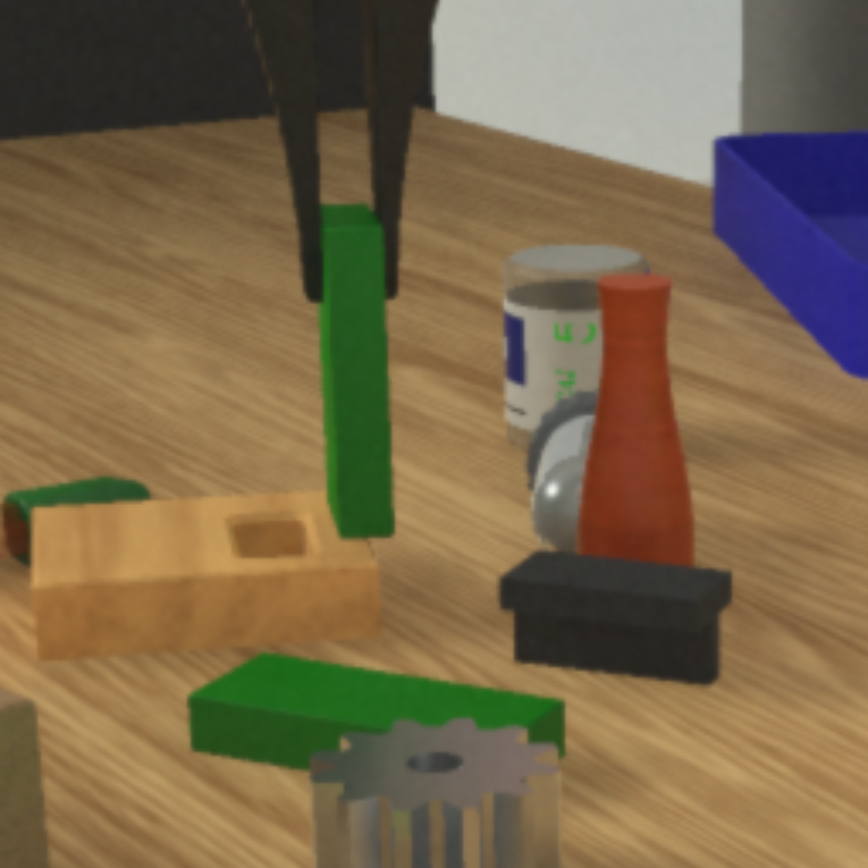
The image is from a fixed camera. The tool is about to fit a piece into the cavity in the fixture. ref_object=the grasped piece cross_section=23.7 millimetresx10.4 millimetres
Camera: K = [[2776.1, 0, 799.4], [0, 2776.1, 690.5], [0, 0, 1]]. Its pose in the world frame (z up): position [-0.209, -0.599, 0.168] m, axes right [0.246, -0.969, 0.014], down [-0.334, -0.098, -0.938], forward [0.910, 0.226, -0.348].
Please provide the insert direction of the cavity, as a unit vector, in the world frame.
[0.00, 0.00, -1.00]
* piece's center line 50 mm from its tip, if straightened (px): [349, 263]
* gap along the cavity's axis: 2.9 mm

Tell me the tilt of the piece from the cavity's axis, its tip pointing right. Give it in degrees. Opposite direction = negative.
0
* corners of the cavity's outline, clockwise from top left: [231, 516], [302, 512], [315, 552], [241, 557]

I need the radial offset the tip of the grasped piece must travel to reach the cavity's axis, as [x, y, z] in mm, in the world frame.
[-4.0, 16.6, 0.0]
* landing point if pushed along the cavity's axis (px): [361, 535]
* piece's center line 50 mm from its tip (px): [349, 263]
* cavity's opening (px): [272, 534]
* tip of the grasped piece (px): [360, 521]

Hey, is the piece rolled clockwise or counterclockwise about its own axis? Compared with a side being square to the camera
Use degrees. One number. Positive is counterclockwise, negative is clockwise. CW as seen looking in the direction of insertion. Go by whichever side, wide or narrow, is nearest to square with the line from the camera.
6

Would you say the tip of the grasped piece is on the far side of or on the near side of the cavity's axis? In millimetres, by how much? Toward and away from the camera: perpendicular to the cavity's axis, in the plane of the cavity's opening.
Hard to tell from this view: somewhere between 8.0 mm to the near side and 2.0 mm to the far side. A closer look or another angle would help.
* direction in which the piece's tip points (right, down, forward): [-0.01, 0.94, 0.35]

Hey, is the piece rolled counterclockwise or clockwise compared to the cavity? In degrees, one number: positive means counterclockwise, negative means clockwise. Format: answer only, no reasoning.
0
